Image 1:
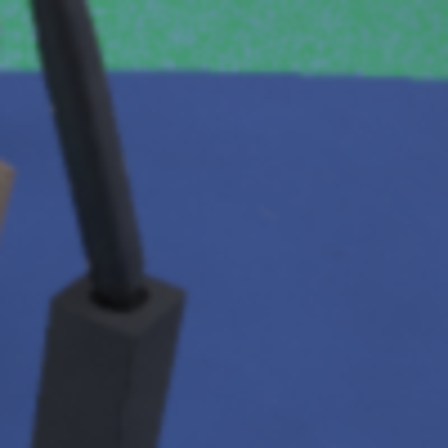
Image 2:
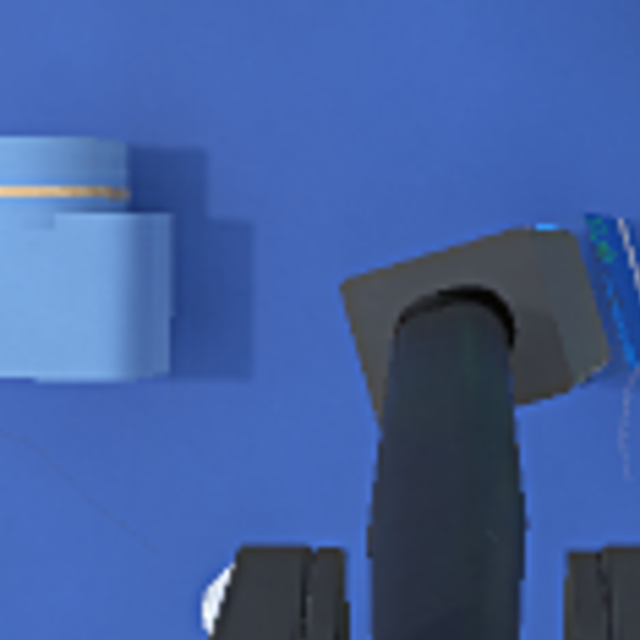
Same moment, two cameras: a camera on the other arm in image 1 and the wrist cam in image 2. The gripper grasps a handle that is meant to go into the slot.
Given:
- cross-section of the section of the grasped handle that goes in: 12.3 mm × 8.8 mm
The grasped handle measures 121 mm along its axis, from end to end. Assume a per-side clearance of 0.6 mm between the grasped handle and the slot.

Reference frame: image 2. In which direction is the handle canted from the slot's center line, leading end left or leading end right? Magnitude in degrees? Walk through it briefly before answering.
Leading end at (448, 336)
50 mm back along its center line: (446, 542)
If it were straight, that would be at (313, 374)
The difference has a component of 125.0 px right
At about 13.06 px/mm, that's 125.0 / 13.06 = 9.6 mm
Its rear end leans asin(9.6 / 50) = 11° that way, so its leading end points left
Final answer: 11° left

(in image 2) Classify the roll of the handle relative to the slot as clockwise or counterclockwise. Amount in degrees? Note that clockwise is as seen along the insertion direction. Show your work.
Across its leading end, its midline runs from (416, 346) to (481, 326)
Matched to the slot, that would run from (416, 346) to (481, 326)
So it's rolled about 0°
Final answer: 0°

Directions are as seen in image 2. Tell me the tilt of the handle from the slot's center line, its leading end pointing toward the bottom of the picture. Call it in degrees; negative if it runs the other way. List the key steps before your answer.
Leading end at (448, 336)
50 mm back along its center line: (446, 542)
If it were straight, that would be at (313, 374)
The difference has a component of 167.7 px toward the bottom of the picture
At about 13.53 px/mm, that's 167.7 / 13.53 = 12.4 mm
Its rear end leans asin(12.4 / 50) = 14° that way, so its leading end points toward the top of the picture
Final answer: -14

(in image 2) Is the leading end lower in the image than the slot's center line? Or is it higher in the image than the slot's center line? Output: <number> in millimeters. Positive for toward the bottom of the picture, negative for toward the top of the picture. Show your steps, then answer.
Leading end at (448, 336), slot at (454, 335)
Gap along the axis ≈ 1.0 mm
Pushed straight in, it lands at (450, 336)
Its miss has a component of 1.0 px toward the bottom of the picture
Scale that way ≈ 9.38 px/mm
Offset = 1.0 / 9.38 = 0.1 mm
Final answer: 0.1
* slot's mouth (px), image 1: (119, 295)
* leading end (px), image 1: (121, 289)
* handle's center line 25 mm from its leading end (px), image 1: (95, 165)
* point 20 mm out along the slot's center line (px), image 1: (134, 198)
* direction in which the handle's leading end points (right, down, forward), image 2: [0.03, -0.21, 0.98]
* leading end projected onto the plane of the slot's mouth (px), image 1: (120, 294)

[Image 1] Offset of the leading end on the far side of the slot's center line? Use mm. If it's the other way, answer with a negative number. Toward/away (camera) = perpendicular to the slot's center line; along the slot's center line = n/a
0.4
